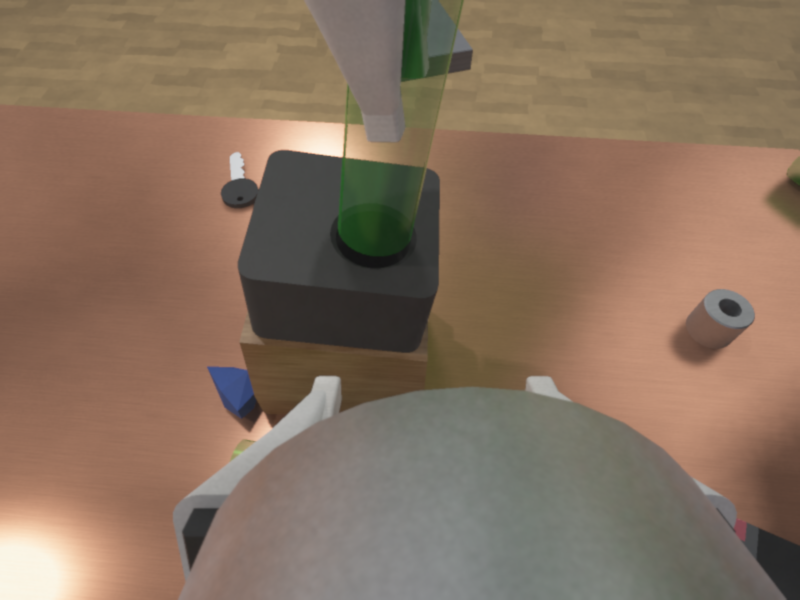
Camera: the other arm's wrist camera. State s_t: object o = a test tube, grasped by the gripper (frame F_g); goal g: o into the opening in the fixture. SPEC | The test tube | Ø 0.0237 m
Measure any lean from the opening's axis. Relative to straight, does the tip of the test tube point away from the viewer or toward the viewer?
toward
